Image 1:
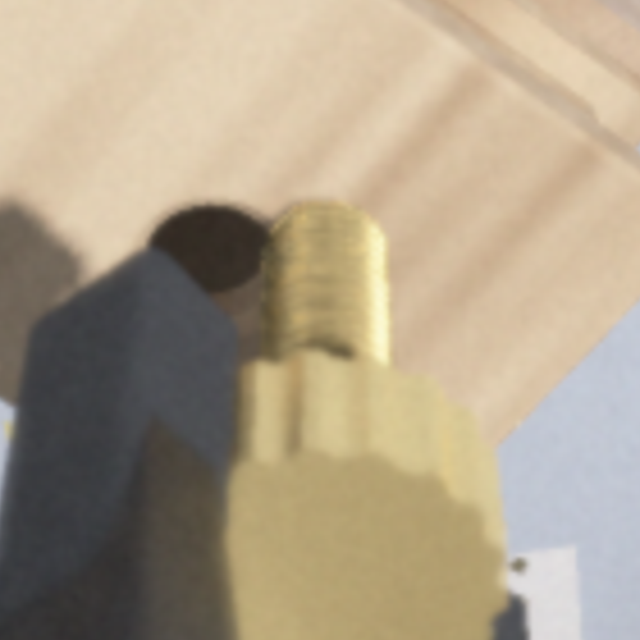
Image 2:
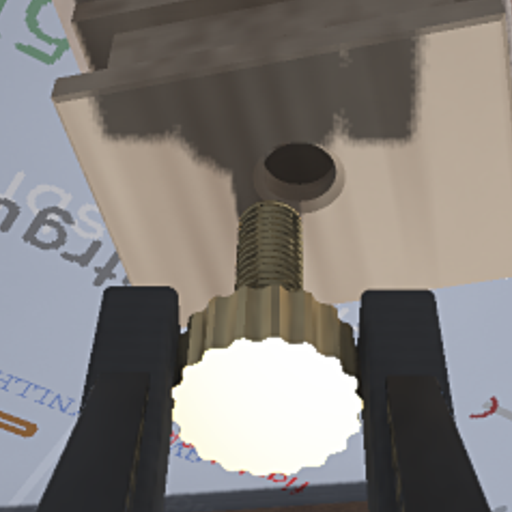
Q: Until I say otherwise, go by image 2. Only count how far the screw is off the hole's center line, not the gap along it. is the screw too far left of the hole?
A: yes
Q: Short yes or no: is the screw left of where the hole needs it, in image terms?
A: Yes
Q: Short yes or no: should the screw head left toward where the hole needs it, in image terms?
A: No
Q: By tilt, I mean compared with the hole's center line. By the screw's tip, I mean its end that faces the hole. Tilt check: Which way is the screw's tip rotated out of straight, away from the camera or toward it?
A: The tip is rotated 5° away from the camera.
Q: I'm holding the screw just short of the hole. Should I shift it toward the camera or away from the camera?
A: I should shift it toward the camera.
